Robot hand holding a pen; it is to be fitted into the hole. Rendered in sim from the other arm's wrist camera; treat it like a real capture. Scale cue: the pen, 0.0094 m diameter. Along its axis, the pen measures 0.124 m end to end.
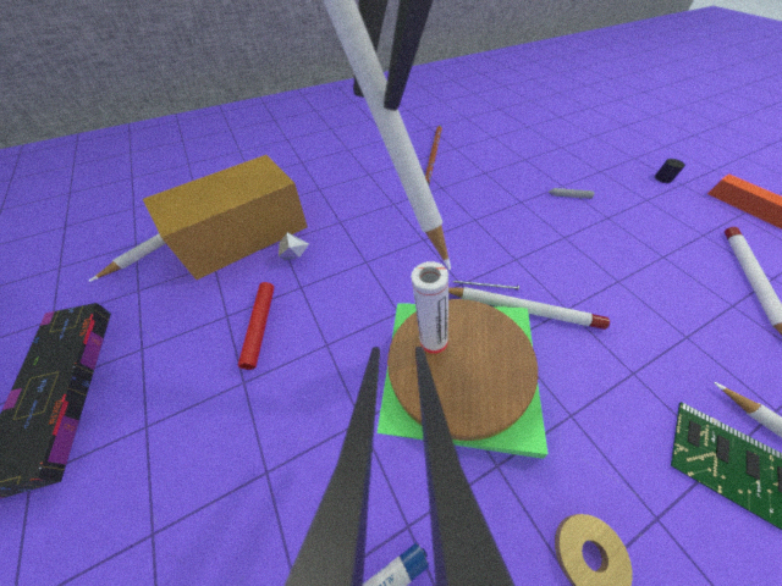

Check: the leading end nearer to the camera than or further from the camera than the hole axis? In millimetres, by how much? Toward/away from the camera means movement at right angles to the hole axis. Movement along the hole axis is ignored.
3.1 mm nearer
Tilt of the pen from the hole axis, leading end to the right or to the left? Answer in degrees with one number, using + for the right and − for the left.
+20
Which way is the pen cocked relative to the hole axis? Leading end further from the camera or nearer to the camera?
Nearer
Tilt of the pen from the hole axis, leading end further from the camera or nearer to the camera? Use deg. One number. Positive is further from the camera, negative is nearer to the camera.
-26
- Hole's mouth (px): [429, 274]
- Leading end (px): [450, 269]
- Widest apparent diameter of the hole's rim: 22 px
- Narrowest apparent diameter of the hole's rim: 17 px
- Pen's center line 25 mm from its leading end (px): [429, 218]
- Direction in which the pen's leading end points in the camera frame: [0.42, 0.83, 0.37]
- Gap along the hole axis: 7.3 mm
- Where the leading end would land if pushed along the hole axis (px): [449, 279]
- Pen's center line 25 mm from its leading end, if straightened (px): [450, 226]
